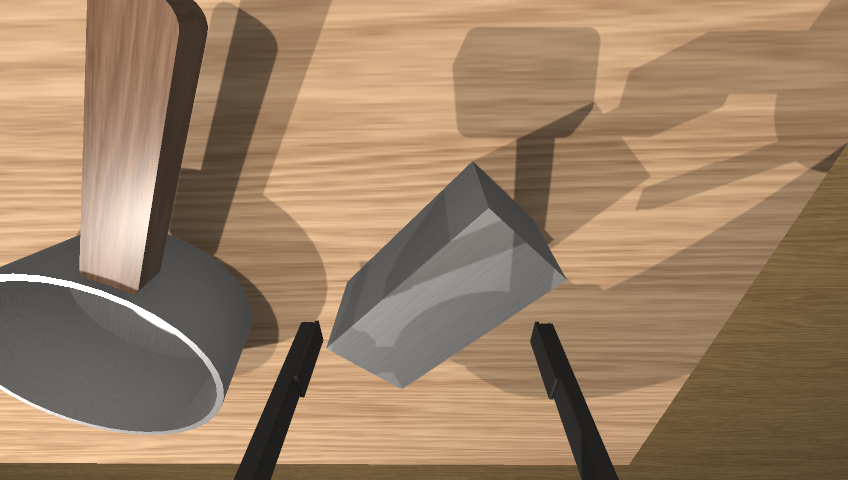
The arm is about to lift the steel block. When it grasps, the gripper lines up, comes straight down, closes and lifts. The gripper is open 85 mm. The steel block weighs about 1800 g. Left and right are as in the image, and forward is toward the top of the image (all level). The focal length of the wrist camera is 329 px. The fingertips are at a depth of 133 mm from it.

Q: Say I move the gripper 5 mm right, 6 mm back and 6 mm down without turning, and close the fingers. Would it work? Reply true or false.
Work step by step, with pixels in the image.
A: Open fingertips: (338, 328) and (536, 330)
Their height above the table: 54 mm
Way in: clear.
Between the pads: nothing. They close 5 mm short of it.
Answer: false

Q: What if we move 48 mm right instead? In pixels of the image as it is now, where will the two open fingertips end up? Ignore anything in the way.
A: (440, 330) and (652, 332)

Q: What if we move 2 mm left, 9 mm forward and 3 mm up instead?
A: (308, 320) and (532, 321)

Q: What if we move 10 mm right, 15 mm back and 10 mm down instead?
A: (354, 337) and (542, 338)

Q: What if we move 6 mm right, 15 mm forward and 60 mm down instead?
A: (358, 223) and (518, 224)
